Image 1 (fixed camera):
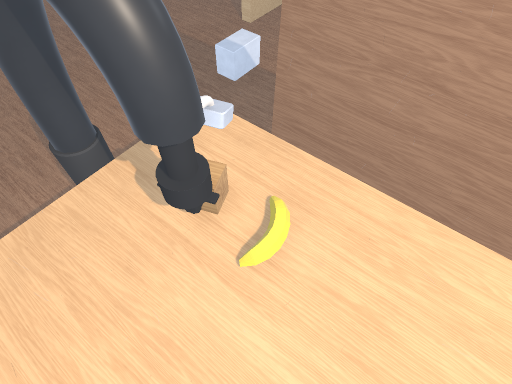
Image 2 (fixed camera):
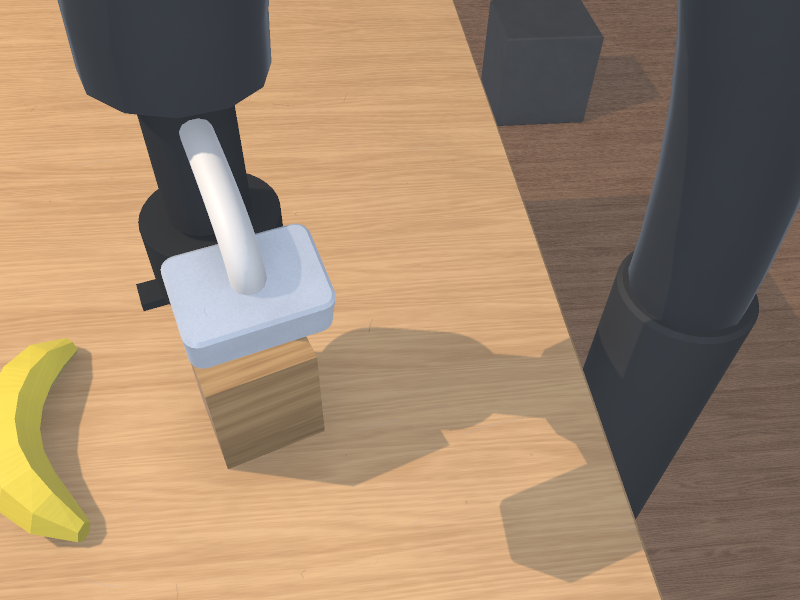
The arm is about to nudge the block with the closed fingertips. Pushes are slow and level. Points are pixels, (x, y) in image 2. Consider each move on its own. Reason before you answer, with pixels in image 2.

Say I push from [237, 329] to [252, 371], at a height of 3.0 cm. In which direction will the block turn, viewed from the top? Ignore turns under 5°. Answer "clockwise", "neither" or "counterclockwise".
Center of mass: [255, 380]
Looking along the push, its line passes 0.1 cm left of the center of mass.
That leaves almost no lever to turn it.
Answer: neither

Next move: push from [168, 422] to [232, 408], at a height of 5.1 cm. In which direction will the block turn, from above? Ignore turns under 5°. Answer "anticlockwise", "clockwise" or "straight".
Center of mass: [255, 380]
Looking along the push, its line passes 2.7 cm right of the center of mass.
Pushing on the right turns it counterclockwise.
Answer: anticlockwise
